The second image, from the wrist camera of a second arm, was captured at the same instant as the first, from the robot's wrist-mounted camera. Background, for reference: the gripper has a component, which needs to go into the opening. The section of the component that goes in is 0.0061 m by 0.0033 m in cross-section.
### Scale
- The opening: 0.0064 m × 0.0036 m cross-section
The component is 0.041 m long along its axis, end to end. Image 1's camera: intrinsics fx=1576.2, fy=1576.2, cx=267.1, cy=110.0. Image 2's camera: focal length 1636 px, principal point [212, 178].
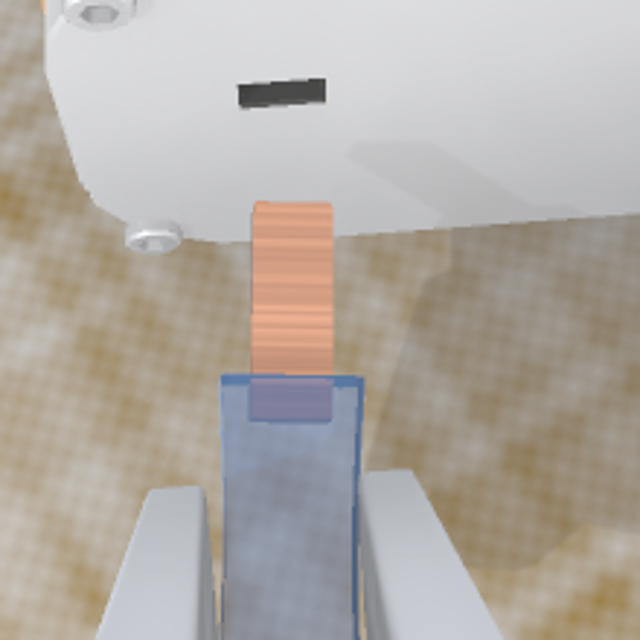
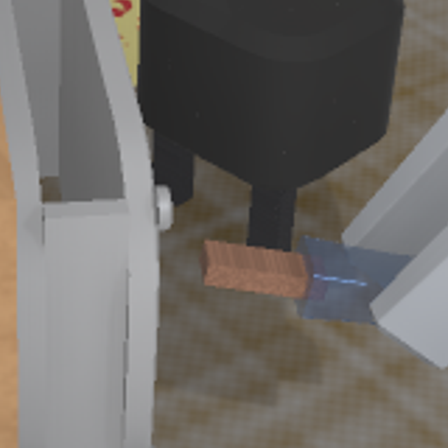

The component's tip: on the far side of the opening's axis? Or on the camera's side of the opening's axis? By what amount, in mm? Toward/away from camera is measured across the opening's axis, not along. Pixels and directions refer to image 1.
1.5 mm to the far side
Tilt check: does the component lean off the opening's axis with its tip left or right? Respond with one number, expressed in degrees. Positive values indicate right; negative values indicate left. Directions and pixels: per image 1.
5
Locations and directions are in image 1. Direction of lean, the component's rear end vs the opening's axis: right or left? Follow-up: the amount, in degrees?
5° left
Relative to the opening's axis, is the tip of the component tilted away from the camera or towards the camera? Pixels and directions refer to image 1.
towards
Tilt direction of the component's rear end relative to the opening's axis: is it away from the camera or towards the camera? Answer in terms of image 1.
away
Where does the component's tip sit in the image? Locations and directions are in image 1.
[291, 206]
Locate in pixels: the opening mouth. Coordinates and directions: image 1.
[282, 93]
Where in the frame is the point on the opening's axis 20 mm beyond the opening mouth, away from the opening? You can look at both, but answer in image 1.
[302, 329]
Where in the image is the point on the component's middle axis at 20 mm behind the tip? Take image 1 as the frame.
[290, 466]
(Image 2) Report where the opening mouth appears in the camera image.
[135, 257]
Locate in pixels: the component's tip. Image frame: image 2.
[204, 261]
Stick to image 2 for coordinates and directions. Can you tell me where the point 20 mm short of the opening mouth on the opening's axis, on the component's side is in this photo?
[283, 247]
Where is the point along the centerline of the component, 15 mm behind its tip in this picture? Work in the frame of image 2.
[311, 277]
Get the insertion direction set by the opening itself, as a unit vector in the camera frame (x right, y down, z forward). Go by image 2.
[-0.98, 0.05, -0.18]
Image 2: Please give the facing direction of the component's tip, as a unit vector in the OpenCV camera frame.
[-0.96, -0.15, -0.22]
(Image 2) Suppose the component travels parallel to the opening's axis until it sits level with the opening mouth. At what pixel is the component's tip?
[135, 266]
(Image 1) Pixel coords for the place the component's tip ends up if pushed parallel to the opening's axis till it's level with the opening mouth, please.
[282, 102]
